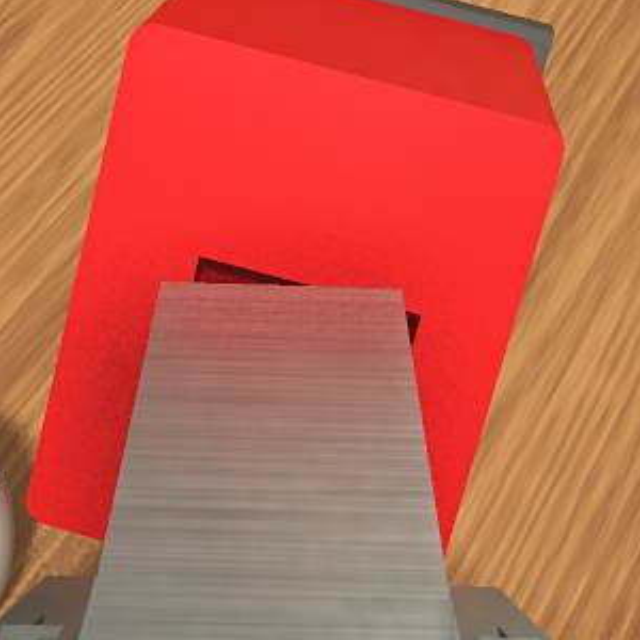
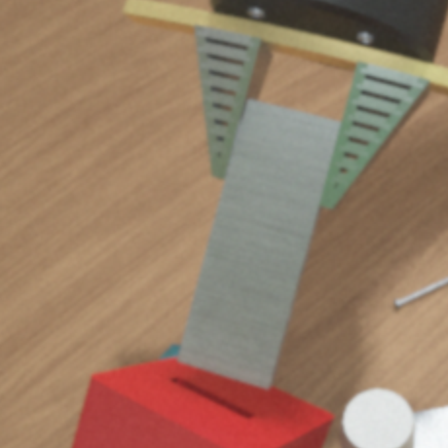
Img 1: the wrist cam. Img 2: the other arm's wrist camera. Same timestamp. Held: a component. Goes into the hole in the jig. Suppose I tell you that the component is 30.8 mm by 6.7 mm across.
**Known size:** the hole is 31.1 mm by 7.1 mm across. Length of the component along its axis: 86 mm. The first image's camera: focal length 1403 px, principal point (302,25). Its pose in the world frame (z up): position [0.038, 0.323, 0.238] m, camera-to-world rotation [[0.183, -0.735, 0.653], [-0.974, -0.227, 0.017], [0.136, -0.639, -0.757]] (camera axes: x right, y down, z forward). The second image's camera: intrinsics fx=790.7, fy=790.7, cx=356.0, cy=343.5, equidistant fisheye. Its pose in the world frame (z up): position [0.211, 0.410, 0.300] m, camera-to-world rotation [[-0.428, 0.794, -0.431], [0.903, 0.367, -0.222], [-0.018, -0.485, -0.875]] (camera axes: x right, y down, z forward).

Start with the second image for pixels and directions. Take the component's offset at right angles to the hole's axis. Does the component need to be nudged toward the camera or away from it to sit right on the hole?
Away from it

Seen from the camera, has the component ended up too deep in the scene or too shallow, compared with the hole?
Too shallow

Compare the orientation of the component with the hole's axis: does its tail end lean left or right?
Left

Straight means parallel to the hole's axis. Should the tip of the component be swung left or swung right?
It should be swung left.

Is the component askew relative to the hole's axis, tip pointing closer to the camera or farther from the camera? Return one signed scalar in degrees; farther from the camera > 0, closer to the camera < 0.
-5

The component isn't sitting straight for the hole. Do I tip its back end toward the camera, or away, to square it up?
Toward

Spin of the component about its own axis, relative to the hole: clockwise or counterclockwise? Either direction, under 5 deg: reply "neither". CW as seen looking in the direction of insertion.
Counterclockwise
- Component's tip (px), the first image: (280,308)
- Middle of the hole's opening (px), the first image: (303,309)
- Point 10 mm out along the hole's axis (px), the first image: (296,339)
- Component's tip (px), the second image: (224,374)
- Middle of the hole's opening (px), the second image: (212,397)
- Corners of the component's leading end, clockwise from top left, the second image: (176,361), (183,359), (272,386), (268,389)
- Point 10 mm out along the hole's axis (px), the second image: (221,369)
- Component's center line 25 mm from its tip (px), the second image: (244,298)
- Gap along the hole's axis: 10.2 mm
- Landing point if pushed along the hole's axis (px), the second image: (214,402)
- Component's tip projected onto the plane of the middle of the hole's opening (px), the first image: (288,278)

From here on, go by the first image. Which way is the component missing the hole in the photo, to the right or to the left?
It's missing it to the left.
